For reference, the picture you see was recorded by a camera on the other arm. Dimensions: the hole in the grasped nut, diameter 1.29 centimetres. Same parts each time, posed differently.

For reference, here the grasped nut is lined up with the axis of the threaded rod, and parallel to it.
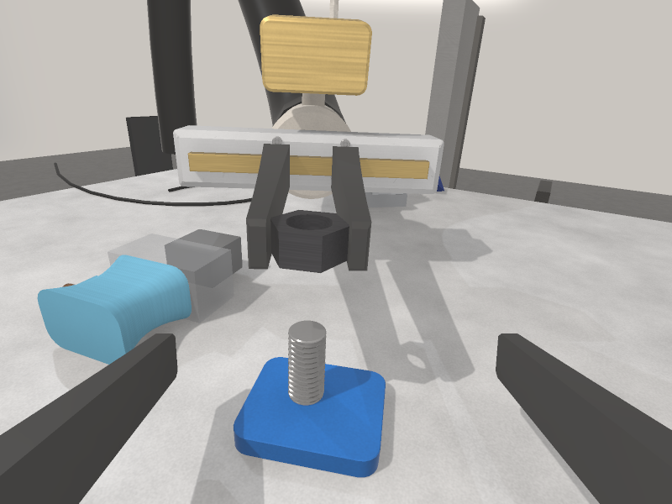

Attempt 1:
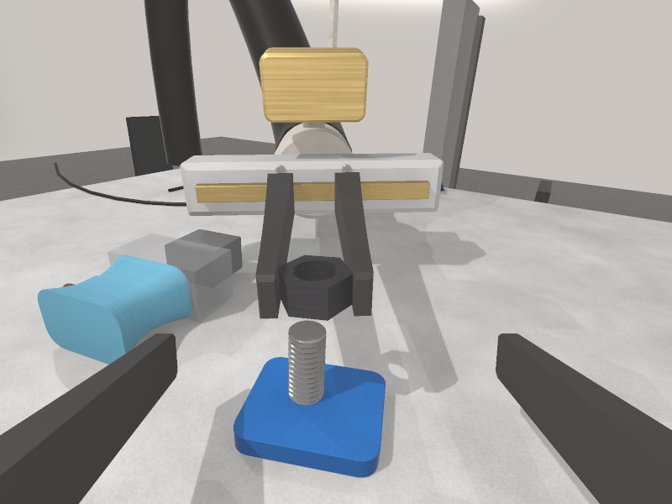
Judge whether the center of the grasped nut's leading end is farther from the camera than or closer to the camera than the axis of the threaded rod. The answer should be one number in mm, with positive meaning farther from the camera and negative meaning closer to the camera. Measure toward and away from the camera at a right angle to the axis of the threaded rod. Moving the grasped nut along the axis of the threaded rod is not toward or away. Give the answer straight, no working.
0
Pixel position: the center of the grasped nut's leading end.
(315, 301)
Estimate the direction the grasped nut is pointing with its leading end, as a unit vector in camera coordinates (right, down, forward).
[0.00, 0.91, 0.42]

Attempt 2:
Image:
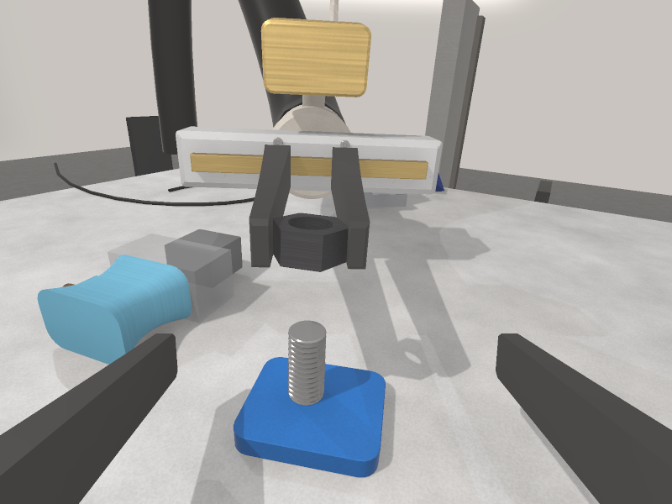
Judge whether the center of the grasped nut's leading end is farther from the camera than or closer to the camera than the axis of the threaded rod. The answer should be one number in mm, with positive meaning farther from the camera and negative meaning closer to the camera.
+2
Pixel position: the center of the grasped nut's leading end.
(308, 257)
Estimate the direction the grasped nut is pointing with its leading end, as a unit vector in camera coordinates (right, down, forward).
[-0.08, 0.93, 0.35]

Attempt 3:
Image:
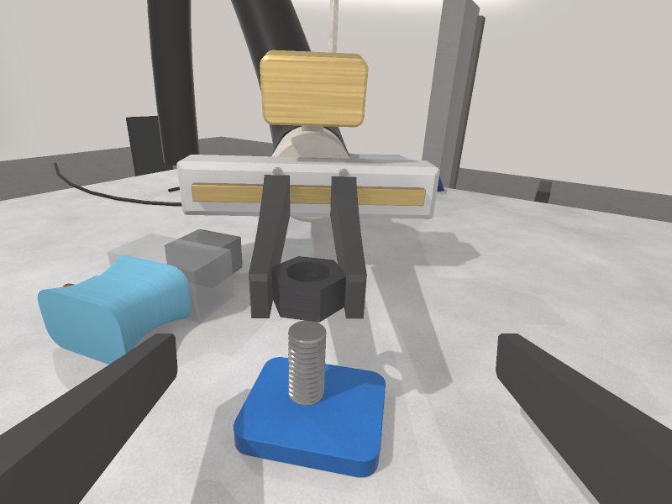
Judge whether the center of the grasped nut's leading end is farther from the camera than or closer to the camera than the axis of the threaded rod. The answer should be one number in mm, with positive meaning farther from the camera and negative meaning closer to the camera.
0
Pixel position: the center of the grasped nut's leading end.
(308, 302)
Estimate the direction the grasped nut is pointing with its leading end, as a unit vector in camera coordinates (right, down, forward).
[-0.03, 0.91, 0.40]

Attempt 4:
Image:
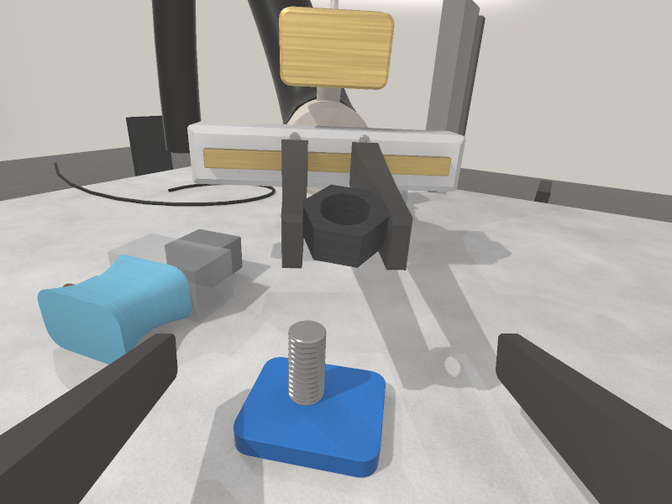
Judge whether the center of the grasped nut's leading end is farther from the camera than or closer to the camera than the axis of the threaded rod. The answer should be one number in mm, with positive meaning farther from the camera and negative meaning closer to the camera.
-3
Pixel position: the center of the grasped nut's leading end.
(342, 239)
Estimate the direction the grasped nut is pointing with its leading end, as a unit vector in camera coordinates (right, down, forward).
[-0.06, 0.73, 0.68]

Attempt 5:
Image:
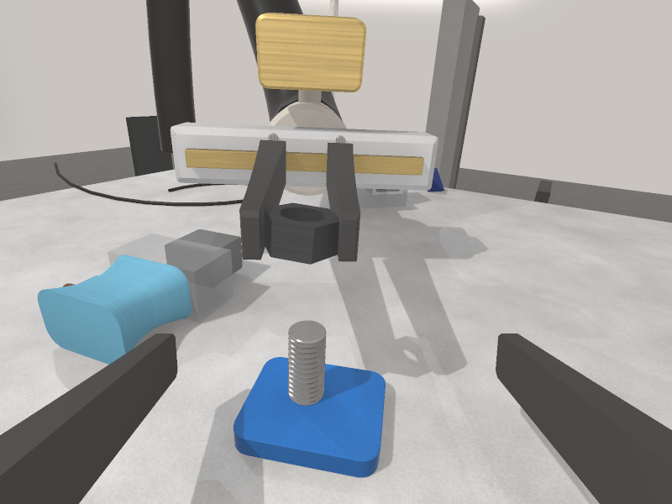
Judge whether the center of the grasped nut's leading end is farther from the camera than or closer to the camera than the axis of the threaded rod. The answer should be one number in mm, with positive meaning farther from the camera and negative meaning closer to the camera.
+3
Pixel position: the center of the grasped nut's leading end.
(299, 248)
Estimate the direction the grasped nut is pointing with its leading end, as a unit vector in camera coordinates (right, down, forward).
[-0.12, 0.92, 0.38]

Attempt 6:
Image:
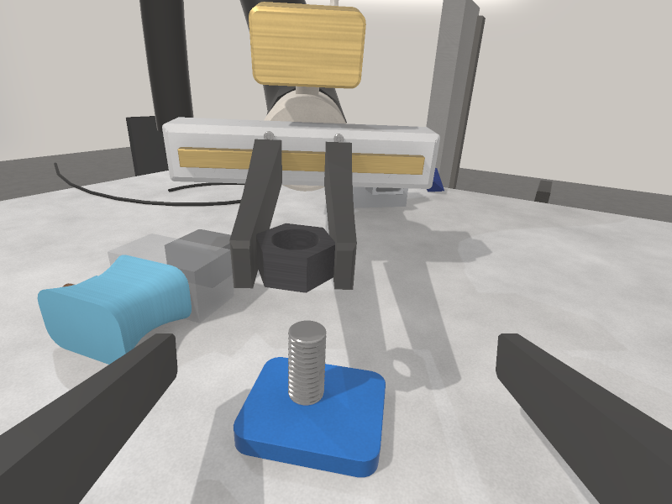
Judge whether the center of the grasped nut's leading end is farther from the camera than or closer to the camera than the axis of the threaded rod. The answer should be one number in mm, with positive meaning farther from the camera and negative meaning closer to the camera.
-2
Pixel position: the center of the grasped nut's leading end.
(295, 272)
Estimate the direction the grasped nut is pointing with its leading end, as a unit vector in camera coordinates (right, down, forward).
[-0.04, 0.88, 0.46]

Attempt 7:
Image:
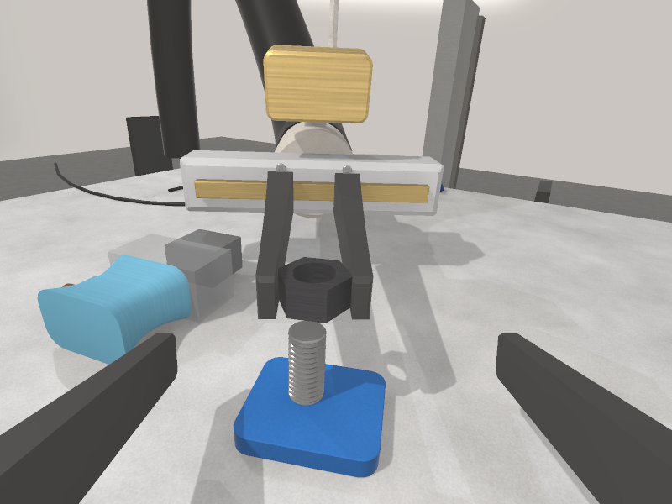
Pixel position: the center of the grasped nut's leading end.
(314, 303)
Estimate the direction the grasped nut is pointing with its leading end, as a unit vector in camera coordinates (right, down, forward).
[-0.02, 0.91, 0.41]
